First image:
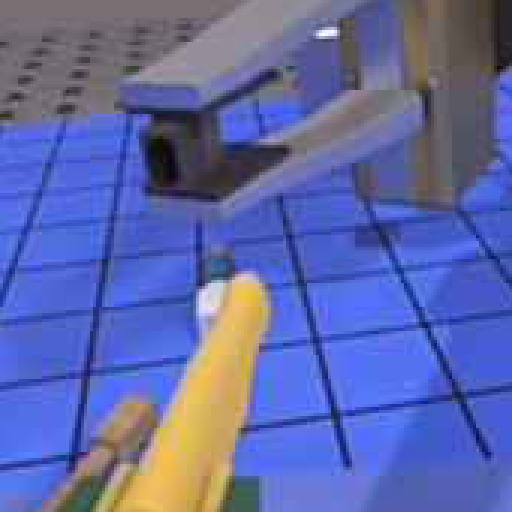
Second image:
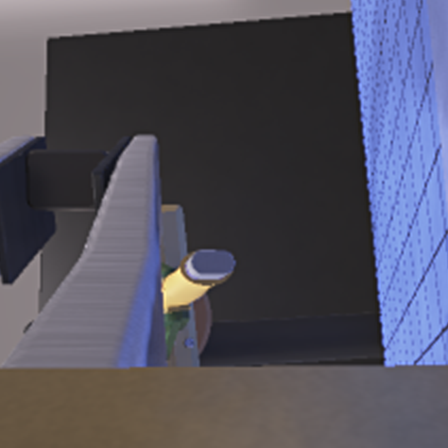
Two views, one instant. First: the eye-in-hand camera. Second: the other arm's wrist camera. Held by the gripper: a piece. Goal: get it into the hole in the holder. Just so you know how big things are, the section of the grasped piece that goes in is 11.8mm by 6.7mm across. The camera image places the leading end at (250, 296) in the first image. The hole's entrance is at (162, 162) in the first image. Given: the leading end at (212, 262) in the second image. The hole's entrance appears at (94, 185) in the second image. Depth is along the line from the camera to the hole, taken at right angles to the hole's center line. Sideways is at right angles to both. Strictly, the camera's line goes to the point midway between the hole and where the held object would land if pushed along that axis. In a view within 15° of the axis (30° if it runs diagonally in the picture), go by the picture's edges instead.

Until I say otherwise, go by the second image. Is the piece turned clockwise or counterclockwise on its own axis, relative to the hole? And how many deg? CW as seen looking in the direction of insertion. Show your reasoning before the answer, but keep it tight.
Across its leading end, its midline runs from (212, 250) to (212, 274)
Matched to the hole, that would run from (212, 250) to (212, 274)
So it's rolled about 0°
So: 0°
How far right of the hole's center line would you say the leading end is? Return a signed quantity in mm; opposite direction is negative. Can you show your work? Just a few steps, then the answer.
Leading end at (212, 262), hole at (94, 185)
Gap along the axis ≈ 12.6 mm
Pushed straight in, it lands at (208, 265)
Its miss has a component of 113.2 px right
Scale that way ≈ 4.1 px/mm
Offset = 113.2 / 4.1 = 27.6 mm
So: 27.6
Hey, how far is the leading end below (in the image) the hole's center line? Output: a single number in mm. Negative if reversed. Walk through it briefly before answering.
Leading end at (212, 262), hole at (94, 185)
Gap along the axis ≈ 12.6 mm
Pushed straight in, it lands at (208, 265)
Its miss has a component of 79.7 px down in the image
Scale that way ≈ 4.11 px/mm
Offset = 79.7 / 4.11 = 19.4 mm
So: 19.4
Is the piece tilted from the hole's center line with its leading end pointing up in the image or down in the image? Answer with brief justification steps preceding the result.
Leading end at (212, 262)
50 mm back along its center line: (188, 283)
If it were straight, that would be at (224, 253)
The difference has a component of 29.1 px down in the image
At about 3.04 px/mm, that's 29.1 / 3.04 = 9.6 mm
Its rear end leans asin(9.6 / 50) = 11° that way, so its leading end points up in the image
So: Up
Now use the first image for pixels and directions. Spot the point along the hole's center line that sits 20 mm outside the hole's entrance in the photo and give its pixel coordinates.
(127, 197)
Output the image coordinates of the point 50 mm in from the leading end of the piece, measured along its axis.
(218, 381)
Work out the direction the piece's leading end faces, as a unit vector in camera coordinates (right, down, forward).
[0.00, -0.17, 0.99]
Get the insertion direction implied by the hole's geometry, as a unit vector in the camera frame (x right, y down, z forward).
[0.17, -0.41, 0.90]
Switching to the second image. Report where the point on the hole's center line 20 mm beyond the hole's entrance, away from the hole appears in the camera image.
(112, 189)
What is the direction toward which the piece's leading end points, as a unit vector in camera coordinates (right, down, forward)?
[0.25, -0.13, -0.96]
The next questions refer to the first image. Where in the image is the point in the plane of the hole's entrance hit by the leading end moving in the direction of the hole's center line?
(264, 268)
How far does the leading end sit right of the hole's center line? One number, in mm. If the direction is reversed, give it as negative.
32.9
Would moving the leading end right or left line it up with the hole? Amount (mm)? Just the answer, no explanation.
Left, 32.9 mm
